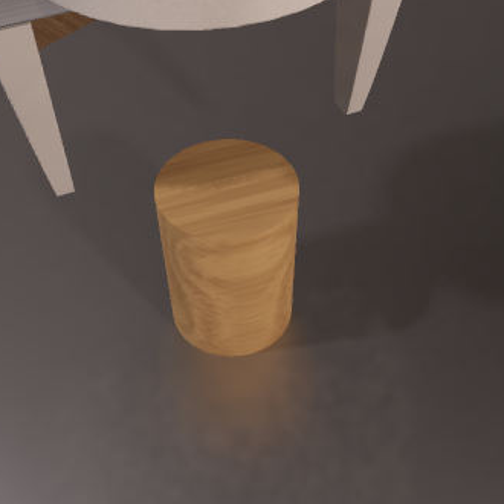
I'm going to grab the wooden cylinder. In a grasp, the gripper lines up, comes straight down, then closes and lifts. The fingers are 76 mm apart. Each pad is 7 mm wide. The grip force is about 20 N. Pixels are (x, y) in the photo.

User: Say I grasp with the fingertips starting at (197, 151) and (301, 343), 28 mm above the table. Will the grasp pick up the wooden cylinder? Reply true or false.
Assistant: true
